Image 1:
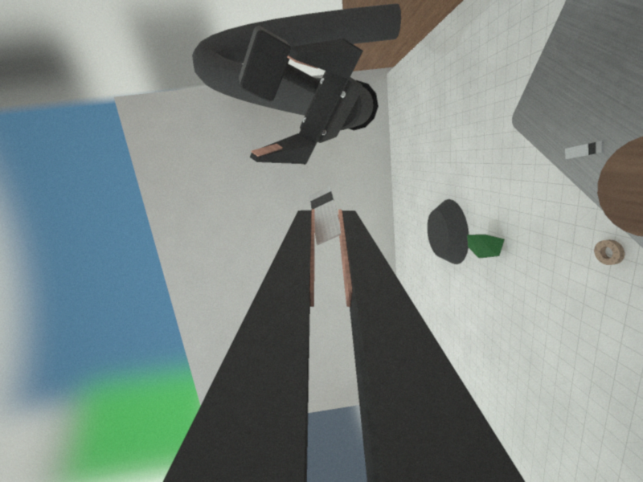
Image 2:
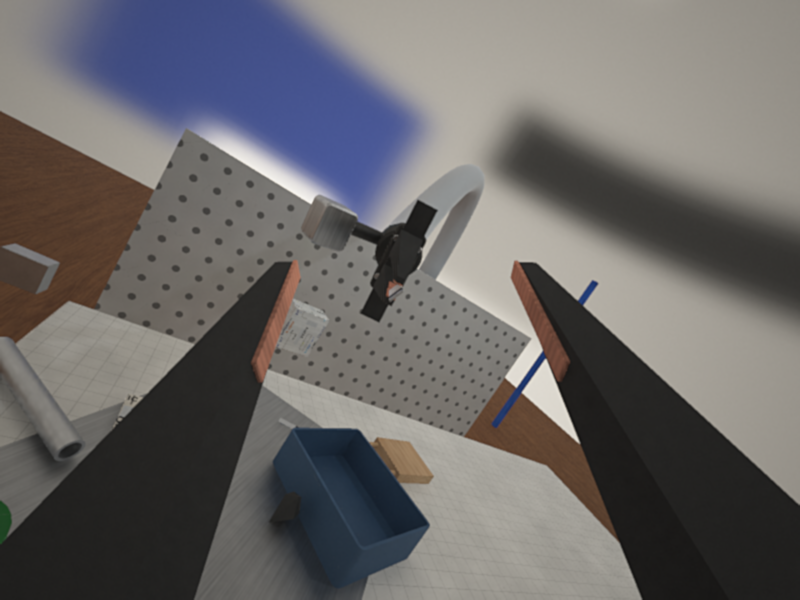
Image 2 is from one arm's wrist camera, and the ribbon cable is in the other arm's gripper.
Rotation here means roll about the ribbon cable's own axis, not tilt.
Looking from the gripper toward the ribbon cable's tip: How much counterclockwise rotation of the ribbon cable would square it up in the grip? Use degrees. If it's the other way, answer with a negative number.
-26
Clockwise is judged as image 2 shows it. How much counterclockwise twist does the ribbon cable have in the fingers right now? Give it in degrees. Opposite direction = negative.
-26
